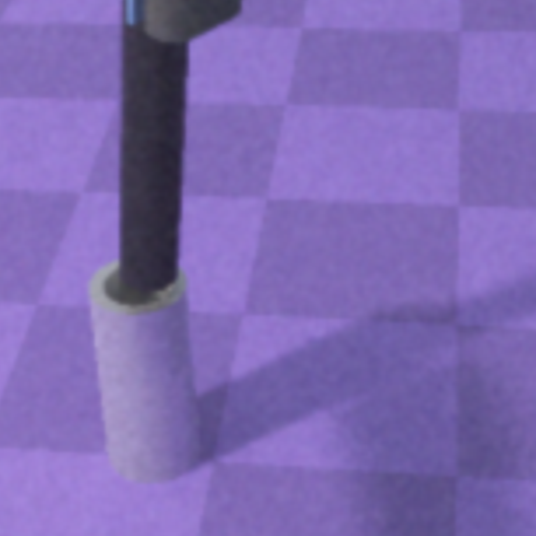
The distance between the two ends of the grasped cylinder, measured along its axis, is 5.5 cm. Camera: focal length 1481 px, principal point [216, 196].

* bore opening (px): [138, 284]
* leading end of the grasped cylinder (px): [148, 275]
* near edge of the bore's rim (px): [139, 305]
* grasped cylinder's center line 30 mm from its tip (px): [154, 92]
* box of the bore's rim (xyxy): [102, 263, 173, 305]
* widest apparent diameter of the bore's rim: 71 px
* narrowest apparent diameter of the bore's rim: 41 px
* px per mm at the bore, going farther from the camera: 4.3
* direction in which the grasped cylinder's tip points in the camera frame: [-0.05, 0.77, 0.63]
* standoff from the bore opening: 2 mm
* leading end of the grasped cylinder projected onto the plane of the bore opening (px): [149, 289]
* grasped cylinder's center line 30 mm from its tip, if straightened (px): [130, 78]
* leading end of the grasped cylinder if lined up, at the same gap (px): [136, 269]

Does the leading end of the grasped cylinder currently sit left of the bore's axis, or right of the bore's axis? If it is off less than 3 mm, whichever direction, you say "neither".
neither

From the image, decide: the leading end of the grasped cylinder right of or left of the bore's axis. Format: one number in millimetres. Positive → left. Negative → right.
-2

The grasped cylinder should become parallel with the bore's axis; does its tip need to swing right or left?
right

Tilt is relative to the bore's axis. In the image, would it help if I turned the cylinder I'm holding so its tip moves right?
Yes

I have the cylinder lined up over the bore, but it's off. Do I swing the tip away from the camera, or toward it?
Toward the camera.

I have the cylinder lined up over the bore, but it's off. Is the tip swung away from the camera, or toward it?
Away from the camera.

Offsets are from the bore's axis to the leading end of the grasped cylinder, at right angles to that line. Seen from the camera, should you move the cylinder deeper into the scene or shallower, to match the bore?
Deeper

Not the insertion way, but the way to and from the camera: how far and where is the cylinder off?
2 mm too close to the camera
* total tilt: 8°
